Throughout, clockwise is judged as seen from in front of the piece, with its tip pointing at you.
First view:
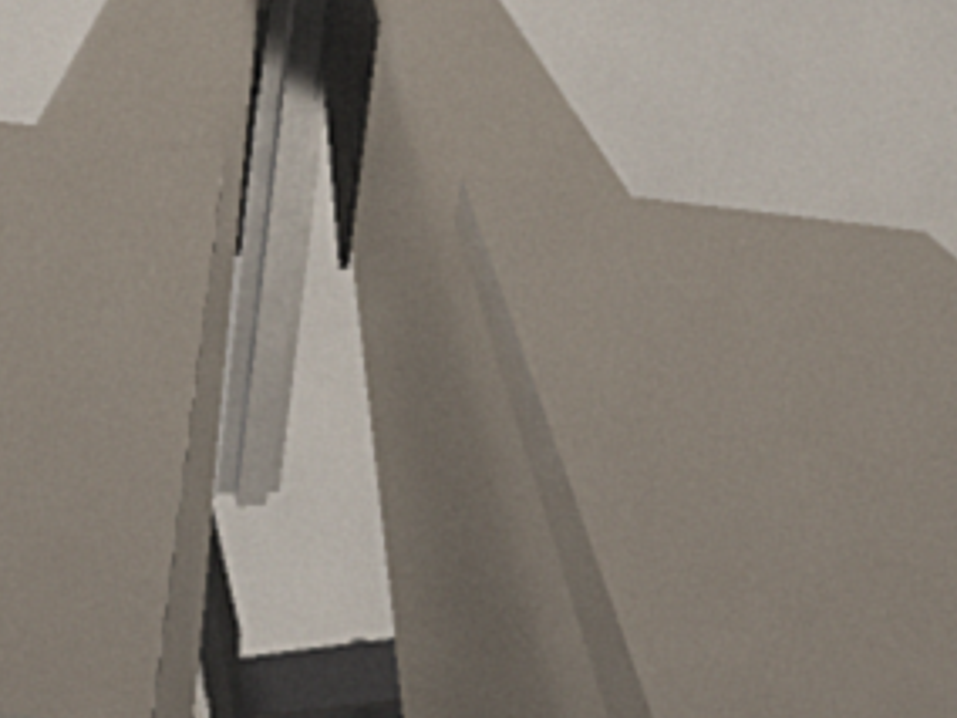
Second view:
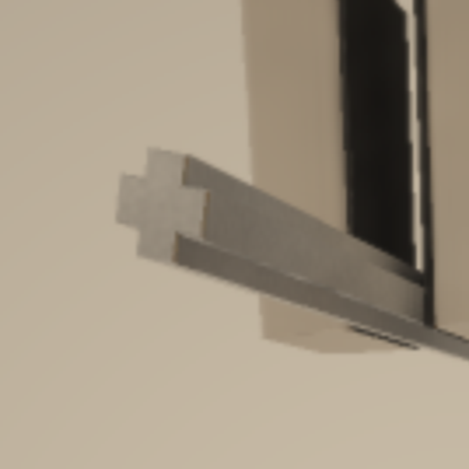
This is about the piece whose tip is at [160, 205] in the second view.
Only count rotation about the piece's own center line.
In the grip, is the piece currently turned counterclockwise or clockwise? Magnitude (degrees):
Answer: 14 deg clockwise
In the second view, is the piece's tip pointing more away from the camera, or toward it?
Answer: Toward
